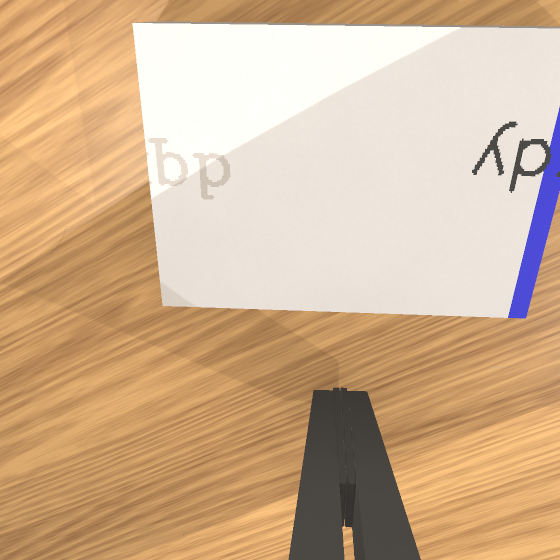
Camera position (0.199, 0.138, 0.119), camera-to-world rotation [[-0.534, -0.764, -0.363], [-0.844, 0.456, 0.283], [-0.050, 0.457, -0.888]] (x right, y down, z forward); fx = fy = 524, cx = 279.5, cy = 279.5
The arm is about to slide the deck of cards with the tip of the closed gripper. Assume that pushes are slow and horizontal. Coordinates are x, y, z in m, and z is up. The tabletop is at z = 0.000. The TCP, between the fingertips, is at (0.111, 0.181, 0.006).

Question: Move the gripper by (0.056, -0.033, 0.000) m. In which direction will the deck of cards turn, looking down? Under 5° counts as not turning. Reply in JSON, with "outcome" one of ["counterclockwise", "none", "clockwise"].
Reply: {"outcome": "none"}

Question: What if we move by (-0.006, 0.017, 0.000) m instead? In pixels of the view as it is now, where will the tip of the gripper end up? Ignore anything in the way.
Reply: (297, 444)
